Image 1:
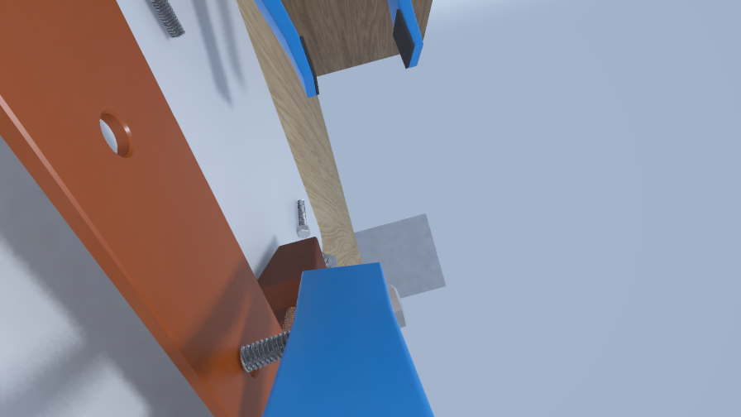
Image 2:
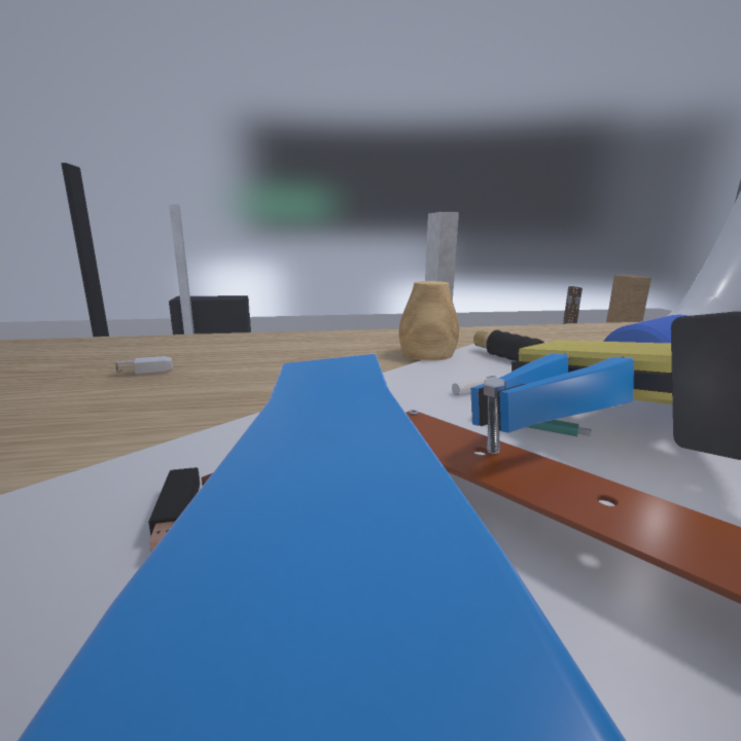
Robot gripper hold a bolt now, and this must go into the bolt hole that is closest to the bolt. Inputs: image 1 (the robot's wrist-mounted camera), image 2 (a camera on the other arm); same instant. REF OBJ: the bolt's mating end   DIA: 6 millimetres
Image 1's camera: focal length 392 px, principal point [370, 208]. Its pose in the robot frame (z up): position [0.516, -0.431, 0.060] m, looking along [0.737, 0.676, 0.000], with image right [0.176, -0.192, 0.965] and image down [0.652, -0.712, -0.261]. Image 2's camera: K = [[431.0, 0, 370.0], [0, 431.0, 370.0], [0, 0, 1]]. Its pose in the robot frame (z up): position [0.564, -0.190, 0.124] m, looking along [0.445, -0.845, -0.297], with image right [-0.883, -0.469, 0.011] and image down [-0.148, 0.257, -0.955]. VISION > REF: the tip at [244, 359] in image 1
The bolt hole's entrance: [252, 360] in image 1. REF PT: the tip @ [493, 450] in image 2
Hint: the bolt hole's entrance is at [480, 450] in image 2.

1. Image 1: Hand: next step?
Swing the bolt's tail end 4.8 degrees down in the image and 5.9 degrees closer to the camera, pivoting on its tip. Shift the bolt 0.7 mm down in the image and 6.4 mm farther from the camera. Then slide it straight in.
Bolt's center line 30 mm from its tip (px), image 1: [369, 314]
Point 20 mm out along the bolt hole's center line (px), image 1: [332, 339]
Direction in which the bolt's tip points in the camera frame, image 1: [-0.94, 0.31, -0.12]
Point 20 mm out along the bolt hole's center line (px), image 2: [483, 413]
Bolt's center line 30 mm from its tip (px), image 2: [494, 396]
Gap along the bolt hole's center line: 0.5 mm
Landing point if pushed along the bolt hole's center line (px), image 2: [493, 451]
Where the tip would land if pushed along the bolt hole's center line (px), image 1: [242, 360]
